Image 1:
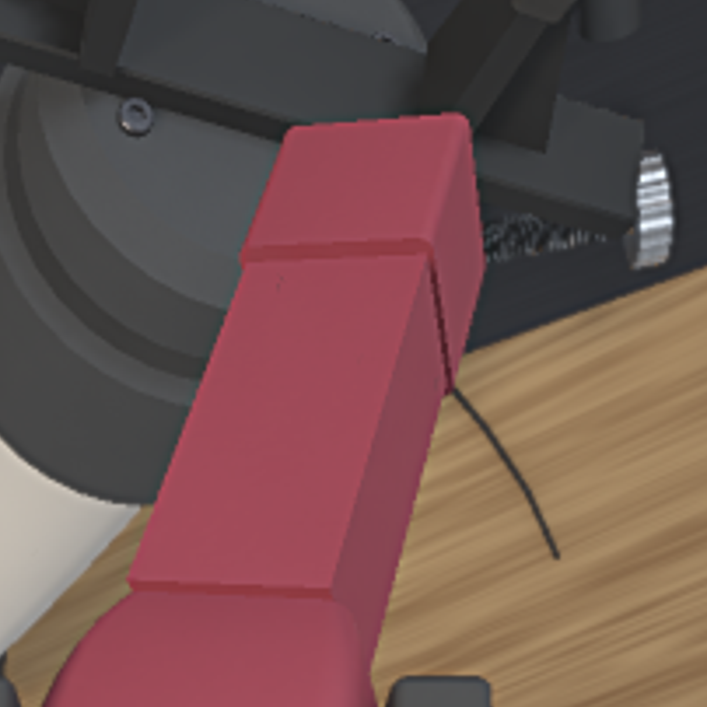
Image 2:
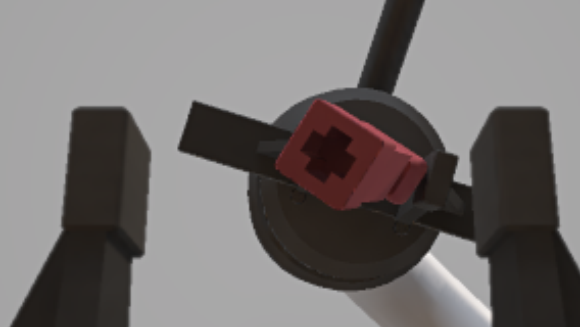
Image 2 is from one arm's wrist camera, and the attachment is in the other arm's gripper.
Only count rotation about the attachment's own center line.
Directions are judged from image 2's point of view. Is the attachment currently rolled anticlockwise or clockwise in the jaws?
Clockwise
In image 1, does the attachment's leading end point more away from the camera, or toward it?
Away
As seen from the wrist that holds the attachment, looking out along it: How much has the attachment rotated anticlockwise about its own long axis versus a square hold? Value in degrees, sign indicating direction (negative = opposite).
16
